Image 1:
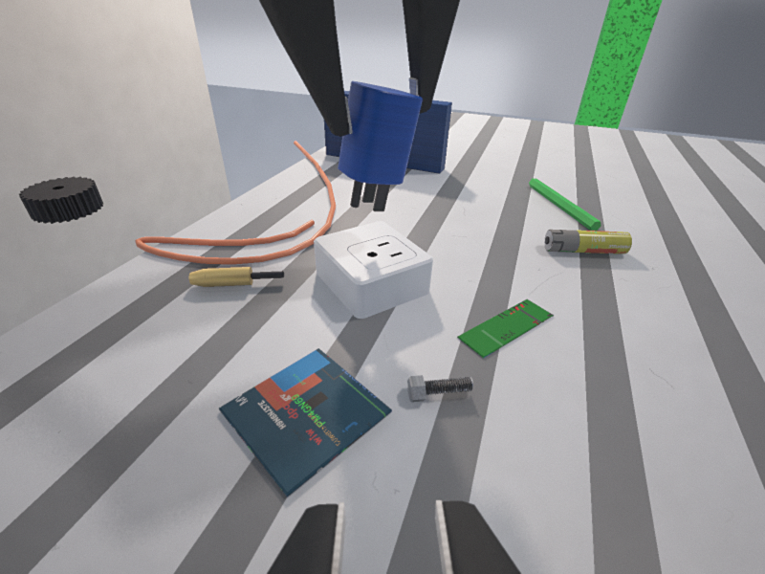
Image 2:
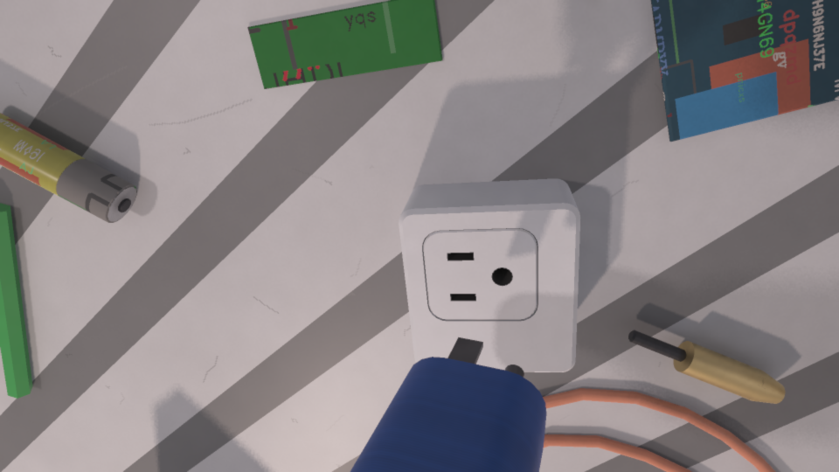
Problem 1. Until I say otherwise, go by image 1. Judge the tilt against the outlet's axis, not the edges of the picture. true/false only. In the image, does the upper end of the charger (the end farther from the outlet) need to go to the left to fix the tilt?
true
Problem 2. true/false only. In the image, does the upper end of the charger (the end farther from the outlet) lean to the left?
false
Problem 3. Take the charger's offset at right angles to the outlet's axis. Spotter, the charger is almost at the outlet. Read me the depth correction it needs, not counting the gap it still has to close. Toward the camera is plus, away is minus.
+10.3 mm
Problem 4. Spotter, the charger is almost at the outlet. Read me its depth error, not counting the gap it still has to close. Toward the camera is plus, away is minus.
-10.3 mm
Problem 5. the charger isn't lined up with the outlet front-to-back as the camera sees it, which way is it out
back, away from the camera
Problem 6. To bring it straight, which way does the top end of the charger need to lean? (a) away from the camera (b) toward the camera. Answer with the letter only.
b
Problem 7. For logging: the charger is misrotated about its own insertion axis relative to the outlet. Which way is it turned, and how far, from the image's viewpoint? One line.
clockwise 4 degrees
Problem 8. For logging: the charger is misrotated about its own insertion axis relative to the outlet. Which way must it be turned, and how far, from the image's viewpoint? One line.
counterclockwise 4 degrees
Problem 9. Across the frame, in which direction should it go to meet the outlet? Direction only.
right
